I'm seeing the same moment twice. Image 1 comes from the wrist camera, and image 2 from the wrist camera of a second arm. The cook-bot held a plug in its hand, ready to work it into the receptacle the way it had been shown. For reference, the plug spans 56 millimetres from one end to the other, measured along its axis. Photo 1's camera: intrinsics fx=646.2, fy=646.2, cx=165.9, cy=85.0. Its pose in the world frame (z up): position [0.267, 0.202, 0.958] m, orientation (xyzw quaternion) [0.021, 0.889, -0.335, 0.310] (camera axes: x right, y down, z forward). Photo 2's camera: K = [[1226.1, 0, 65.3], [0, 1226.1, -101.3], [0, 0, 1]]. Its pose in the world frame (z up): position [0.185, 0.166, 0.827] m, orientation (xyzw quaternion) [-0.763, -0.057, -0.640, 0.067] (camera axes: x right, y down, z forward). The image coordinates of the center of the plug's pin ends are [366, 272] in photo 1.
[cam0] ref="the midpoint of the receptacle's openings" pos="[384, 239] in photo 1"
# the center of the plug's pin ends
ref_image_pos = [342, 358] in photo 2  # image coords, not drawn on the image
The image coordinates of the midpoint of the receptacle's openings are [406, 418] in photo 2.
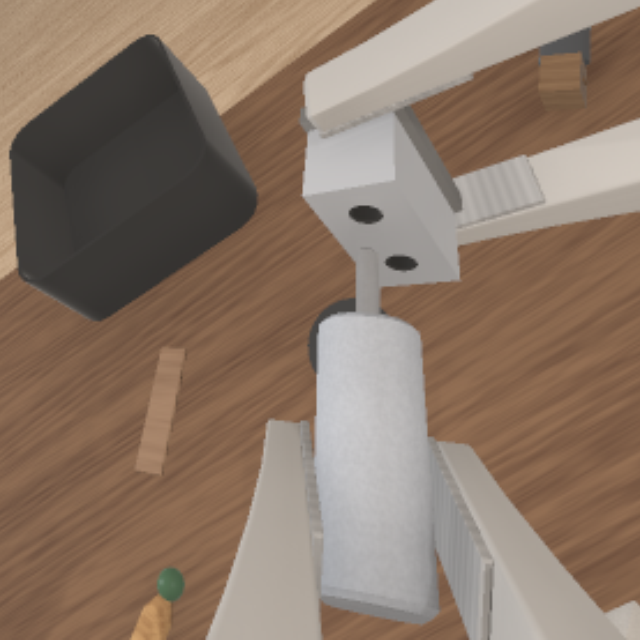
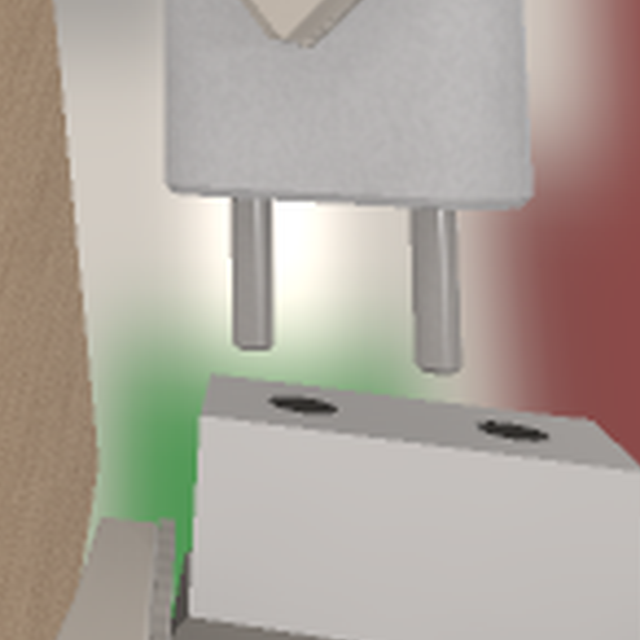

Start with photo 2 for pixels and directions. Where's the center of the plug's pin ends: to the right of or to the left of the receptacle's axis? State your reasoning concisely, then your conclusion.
Tip at [342, 358], receptacle at [406, 418]
Gap along the axis ≈ 3.6 mm
Pushed straight in, it lands at [340, 396]
Its miss has a component of 66.7 px to the left
Scale that way ≈ 10.81 px/mm
Offset = 66.7 / 10.81 = 6.2 mm
=> Left
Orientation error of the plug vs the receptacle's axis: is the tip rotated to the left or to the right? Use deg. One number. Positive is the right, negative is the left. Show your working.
Tip at [342, 358]
30 mm back along its center line: [335, 55]
If it were straight, that would be at [356, 55]
The difference has a component of 20.7 px to the left
At about 9.92 px/mm, that's 20.7 / 9.92 = 2.1 mm
Its rear end leans asin(2.1 / 30) = 4° that way, so its tip points to the right
=> 4
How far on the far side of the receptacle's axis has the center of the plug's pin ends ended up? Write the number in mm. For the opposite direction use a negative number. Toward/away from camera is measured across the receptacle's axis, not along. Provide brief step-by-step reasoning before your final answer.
Photo 2: tip at [342, 358], receptacle at [406, 418]
Photo 1: tip at [366, 272], receptacle at [384, 239]
Let g be the gap along the axis, d the offset away from photo 2's camera, and s the offset to the right in photo 2
s ≈ -6.2 mm
In photo 2 it looks 4.6 mm out along the axis: 0.98 g + 0.21 d + 0.01 s = 4.6
In photo 1 it looks -3.5 mm across the axis (right is positive): -0.96 d - 0.28 s = -3.5
Solving: g = 3.6 mm, d = 5.5 mm
=> 5.5
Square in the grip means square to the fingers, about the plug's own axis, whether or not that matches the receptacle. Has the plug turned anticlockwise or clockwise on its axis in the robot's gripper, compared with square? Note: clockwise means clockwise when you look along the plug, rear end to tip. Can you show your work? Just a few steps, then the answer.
Across its tip, its midline runs from [234, 345] to [460, 373]
Square in the fingers, that would run from [242, 343] to [455, 376]
So it's rolled about 8° anticlockwise
=> Anticlockwise
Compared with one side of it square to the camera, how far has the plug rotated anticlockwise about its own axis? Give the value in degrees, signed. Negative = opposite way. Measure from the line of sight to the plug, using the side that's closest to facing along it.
-19
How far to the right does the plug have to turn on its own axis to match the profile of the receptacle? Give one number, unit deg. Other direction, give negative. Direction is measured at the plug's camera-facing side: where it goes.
22
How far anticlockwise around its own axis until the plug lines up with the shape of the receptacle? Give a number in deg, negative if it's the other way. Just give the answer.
22
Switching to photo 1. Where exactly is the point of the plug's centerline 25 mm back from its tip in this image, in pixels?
[369, 399]
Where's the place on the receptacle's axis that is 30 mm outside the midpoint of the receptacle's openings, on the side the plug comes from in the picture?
[384, 392]
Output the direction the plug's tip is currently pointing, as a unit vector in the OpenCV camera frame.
[0.17, -0.76, 0.62]
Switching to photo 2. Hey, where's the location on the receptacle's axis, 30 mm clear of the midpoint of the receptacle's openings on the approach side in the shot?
[418, 94]
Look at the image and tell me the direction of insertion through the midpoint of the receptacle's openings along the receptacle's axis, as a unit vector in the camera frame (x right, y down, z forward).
[-0.08, 0.98, -0.16]
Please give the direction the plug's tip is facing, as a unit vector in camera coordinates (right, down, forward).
[-0.01, 0.99, -0.17]
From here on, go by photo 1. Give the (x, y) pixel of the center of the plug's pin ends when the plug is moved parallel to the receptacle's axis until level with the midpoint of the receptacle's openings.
[367, 257]
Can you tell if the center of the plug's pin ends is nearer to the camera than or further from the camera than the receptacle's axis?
Further
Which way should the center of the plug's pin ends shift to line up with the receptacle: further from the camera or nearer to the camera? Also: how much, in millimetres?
7.5 mm nearer
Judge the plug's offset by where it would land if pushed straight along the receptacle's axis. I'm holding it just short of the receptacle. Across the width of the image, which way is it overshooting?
To the left.
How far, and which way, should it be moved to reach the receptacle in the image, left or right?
3.4 mm right
